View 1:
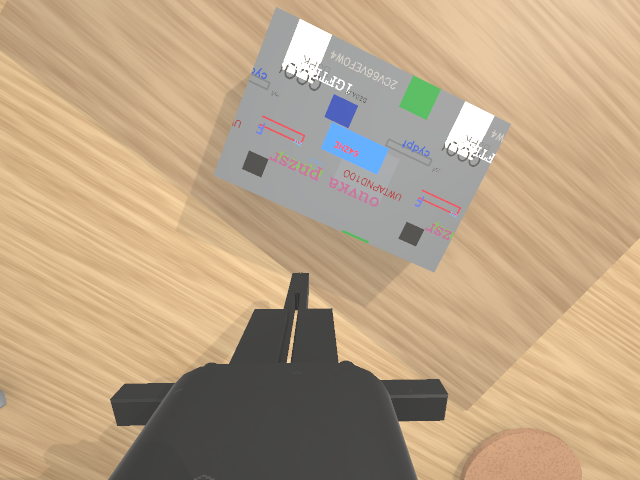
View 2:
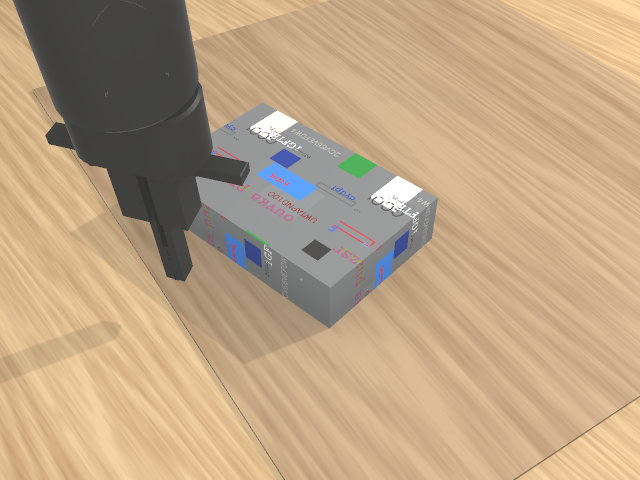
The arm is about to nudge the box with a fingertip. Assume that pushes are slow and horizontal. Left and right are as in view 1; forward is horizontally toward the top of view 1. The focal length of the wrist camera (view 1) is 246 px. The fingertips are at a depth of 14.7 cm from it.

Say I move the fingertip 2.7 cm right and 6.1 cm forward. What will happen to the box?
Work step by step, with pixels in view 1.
The push goes from (301, 280) to (347, 175).
In view 1, it goes mostly up.
The center of mass is at (356, 155).
The push's line passes through the center of mass.
Pushing up, through the center of mass, slides it with almost no turn.
Answer: It slides along with almost no turn.

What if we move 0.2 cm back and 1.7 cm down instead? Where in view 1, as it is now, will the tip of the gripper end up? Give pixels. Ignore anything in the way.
(302, 275)
